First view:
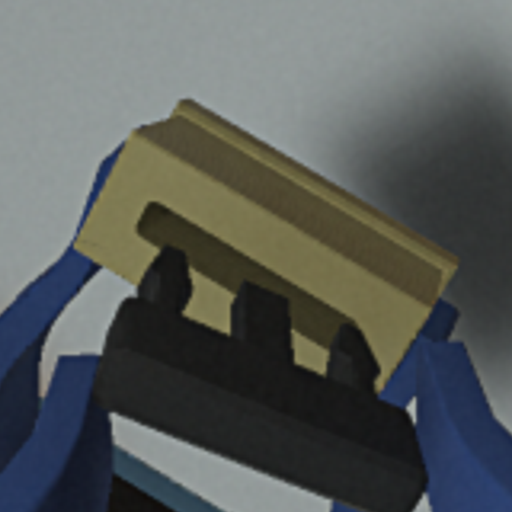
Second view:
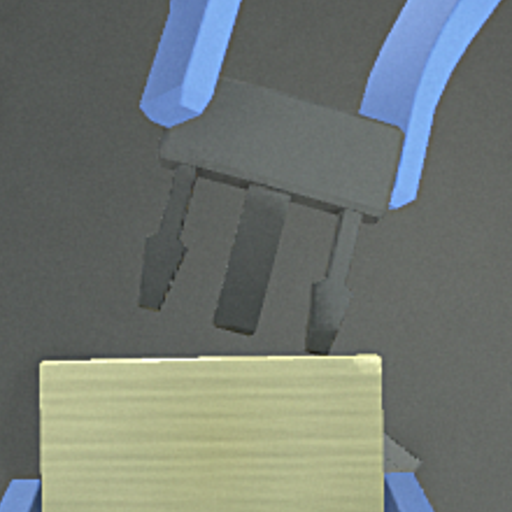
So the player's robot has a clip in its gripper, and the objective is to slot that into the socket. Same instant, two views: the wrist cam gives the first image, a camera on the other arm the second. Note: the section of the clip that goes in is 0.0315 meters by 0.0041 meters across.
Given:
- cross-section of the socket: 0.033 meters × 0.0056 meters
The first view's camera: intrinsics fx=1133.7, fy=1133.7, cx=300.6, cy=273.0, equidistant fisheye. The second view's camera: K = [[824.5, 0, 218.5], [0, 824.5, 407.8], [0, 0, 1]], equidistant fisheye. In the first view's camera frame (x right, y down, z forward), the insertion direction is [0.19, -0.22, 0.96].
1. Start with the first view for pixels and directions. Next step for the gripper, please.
Swing the clip's back end 13.4° left and 8.4° toward the top of the picture, pivoting on its leading end. Turn it 2.4° clockwise, as seen from its back end. Move the clip 3 mm left and 2 mm toward the top of the picture. Then slide it straight in.
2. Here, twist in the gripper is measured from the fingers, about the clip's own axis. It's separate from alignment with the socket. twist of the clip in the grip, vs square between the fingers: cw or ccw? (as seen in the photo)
cw
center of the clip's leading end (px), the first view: (259, 300)
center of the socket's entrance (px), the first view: (246, 278)
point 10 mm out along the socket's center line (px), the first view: (227, 296)
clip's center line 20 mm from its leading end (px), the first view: (261, 370)
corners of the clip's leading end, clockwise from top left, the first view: (164, 242), (364, 330), (349, 356), (151, 270)
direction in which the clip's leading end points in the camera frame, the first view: [-0.05, -0.37, 0.93]
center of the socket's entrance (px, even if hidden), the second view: (210, 363)
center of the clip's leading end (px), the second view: (232, 330)
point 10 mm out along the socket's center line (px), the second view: (209, 294)
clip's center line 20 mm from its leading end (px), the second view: (266, 201)
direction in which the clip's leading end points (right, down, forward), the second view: [-0.25, 0.97, -0.02]
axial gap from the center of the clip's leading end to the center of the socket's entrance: 5 mm
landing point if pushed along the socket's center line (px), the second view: (233, 362)
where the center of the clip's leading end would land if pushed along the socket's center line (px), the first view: (267, 291)
